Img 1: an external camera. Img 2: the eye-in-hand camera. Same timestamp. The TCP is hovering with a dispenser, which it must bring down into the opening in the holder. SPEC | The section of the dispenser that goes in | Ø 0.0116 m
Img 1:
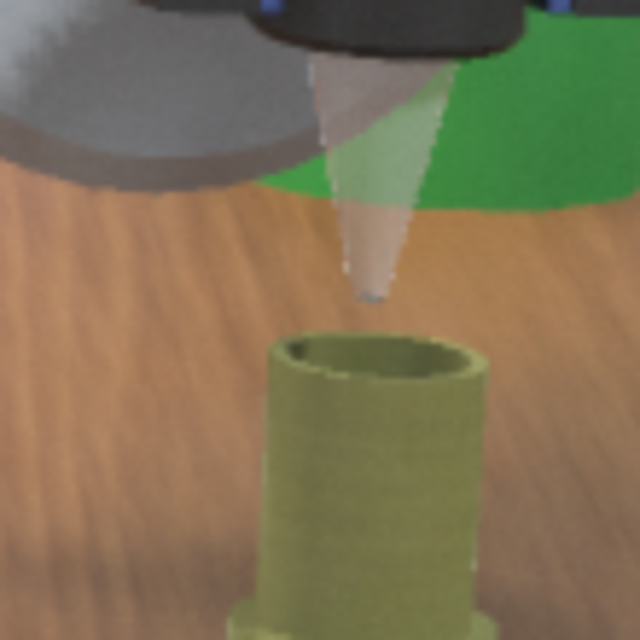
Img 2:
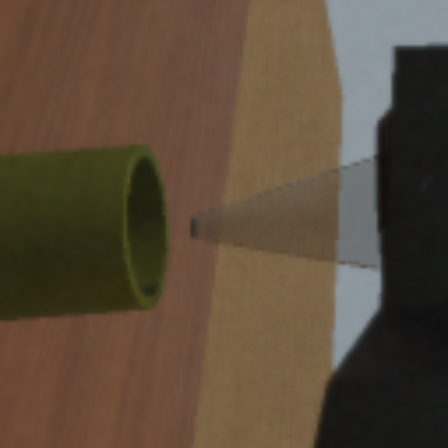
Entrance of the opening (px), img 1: (378, 355)
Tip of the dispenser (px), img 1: (368, 298)
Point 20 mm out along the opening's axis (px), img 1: (394, 82)
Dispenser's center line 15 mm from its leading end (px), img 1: (380, 92)
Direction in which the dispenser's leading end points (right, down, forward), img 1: [-0.08, 0.92, 0.38]
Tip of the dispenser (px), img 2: (192, 227)
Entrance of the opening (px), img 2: (147, 226)
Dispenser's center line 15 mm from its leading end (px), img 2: (344, 215)
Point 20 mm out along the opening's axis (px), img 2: (350, 210)
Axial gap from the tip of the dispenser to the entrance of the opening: 4.2 mm
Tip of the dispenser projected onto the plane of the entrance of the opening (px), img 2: (150, 230)
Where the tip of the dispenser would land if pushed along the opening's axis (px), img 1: (365, 355)
